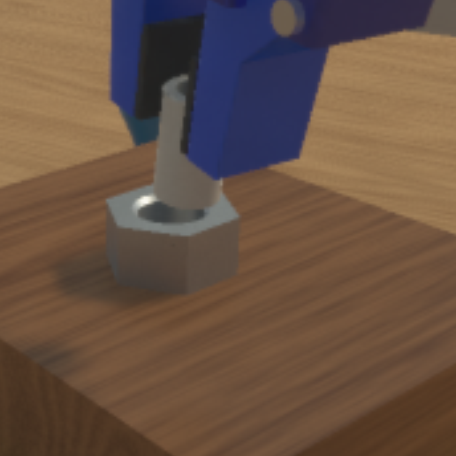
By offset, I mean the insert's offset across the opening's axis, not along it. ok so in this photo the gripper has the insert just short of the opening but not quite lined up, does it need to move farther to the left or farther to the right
farther to the left

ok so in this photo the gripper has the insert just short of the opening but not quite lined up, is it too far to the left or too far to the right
too far to the right

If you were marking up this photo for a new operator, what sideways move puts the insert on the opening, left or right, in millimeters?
Left, 2.7 mm

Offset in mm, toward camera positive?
26.2 mm

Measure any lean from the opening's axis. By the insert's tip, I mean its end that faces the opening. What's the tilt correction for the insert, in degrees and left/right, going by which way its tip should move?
5° right

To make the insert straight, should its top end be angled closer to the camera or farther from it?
It should be angled farther from the camera.
